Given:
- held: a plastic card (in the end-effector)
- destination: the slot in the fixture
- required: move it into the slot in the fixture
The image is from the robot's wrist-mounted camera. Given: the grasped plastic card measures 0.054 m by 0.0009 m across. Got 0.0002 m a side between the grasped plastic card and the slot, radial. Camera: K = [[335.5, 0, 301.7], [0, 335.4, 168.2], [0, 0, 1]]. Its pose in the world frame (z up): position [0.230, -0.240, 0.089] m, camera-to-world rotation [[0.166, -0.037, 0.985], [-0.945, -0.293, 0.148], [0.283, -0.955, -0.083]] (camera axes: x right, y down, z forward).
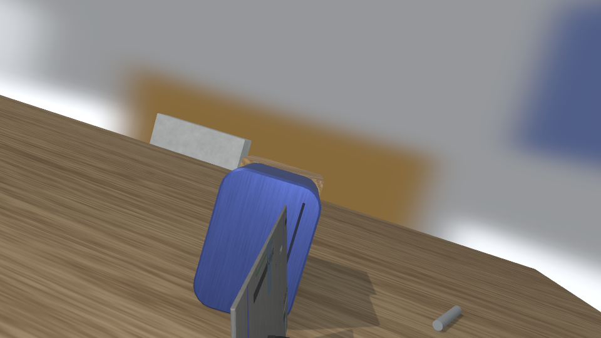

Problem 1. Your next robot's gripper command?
Roll the plastic card 16° clockwise, as seen from its tail end. Then guide it straight in.
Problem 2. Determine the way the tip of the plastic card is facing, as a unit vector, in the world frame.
[0.99, 0.12, 0.03]
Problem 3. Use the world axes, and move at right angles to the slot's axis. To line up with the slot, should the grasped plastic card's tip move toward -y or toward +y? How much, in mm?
0.1 mm +y
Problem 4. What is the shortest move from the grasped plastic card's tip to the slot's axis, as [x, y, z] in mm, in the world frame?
[0.0, 0.1, 0.0]
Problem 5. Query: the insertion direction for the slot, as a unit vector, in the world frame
[0.99, 0.15, 0.00]
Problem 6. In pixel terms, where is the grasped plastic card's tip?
(286, 266)
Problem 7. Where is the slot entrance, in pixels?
(287, 258)
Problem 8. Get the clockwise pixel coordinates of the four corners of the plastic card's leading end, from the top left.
(284, 208), (286, 208), (287, 322), (285, 322)
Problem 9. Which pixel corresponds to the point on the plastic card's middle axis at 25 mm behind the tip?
(278, 293)
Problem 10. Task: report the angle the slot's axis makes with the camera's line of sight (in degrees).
20
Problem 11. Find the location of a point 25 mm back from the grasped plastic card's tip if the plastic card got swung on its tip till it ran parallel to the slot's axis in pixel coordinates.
(281, 292)
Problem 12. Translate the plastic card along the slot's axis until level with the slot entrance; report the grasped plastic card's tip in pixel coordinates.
(287, 258)
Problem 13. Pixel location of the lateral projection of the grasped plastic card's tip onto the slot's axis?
(285, 266)
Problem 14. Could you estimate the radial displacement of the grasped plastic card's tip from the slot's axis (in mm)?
0.1
